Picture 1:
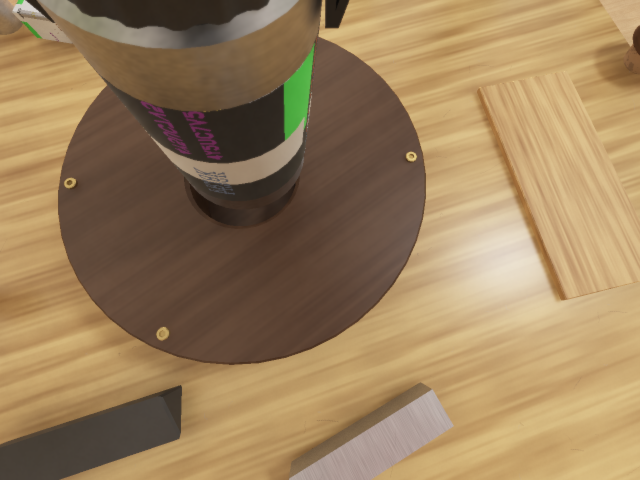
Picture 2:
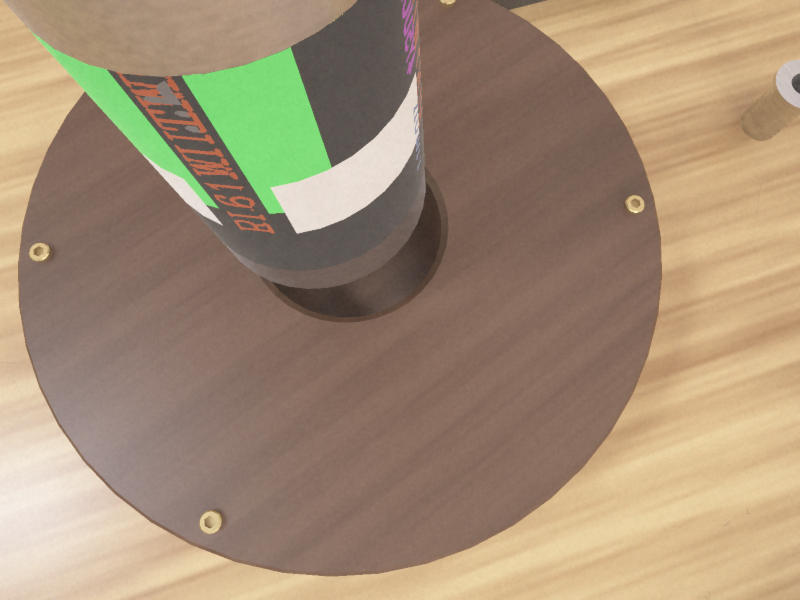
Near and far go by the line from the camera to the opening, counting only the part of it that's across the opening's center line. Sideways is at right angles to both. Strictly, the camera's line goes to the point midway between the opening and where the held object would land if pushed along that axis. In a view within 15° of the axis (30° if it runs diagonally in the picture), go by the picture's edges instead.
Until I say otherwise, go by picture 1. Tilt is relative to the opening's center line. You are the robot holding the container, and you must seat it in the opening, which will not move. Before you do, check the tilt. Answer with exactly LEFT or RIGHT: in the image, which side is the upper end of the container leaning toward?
RIGHT
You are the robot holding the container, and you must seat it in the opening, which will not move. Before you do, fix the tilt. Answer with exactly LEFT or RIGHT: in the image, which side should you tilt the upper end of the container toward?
LEFT
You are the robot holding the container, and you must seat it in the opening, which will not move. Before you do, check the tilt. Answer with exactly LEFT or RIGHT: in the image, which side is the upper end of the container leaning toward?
RIGHT
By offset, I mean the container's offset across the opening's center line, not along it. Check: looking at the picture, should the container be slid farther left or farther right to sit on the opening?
Farther left
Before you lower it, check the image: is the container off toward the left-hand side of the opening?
No
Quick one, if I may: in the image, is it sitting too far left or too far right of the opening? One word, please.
right
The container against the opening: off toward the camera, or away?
toward the camera
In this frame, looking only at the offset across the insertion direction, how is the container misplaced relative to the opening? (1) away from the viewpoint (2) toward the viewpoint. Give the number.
2
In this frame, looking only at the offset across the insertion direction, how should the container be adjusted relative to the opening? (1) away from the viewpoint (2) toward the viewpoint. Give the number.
1
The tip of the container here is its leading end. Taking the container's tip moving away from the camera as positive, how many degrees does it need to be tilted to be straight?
-5°
